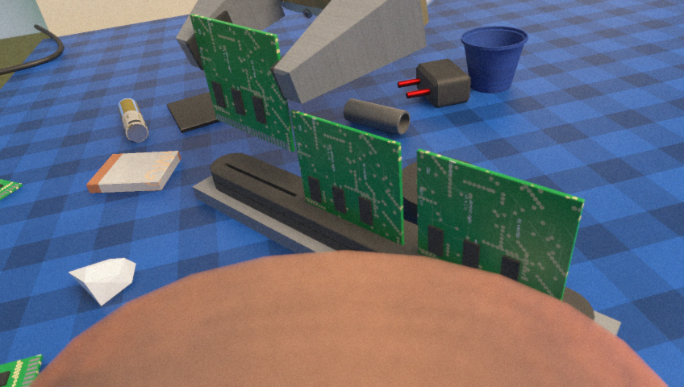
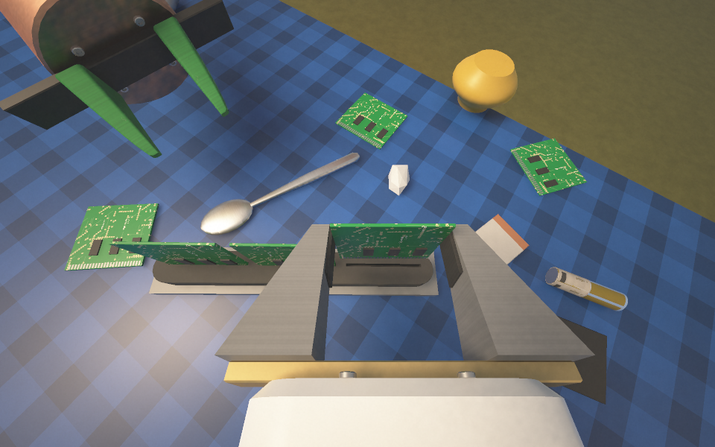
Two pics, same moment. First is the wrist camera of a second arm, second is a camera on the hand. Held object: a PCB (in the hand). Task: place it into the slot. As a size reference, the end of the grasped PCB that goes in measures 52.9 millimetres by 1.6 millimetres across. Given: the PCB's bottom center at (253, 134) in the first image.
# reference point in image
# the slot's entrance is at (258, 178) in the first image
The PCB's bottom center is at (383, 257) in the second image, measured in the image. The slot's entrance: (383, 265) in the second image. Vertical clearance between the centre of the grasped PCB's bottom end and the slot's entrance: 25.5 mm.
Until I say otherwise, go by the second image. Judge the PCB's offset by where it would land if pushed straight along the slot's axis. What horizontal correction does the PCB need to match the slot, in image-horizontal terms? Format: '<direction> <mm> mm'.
right 3.3 mm
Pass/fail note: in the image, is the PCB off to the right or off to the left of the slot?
Off to the left
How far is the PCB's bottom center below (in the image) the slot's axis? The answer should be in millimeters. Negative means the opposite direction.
0.9
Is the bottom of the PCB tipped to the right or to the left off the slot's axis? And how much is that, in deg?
3° right
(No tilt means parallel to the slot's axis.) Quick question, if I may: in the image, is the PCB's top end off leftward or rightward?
It is off 3° leftward.
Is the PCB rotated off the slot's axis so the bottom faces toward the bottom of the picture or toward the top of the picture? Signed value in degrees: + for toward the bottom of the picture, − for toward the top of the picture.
1
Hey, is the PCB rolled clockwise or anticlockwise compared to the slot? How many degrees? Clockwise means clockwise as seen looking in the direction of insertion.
0°
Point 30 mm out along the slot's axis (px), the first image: (245, 125)
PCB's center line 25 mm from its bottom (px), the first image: (243, 84)
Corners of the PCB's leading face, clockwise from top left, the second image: (341, 256), (425, 256), (425, 258), (341, 258)
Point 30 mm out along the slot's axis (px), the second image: (389, 254)
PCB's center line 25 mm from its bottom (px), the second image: (387, 244)
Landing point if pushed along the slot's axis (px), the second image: (379, 266)
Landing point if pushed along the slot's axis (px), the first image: (263, 180)
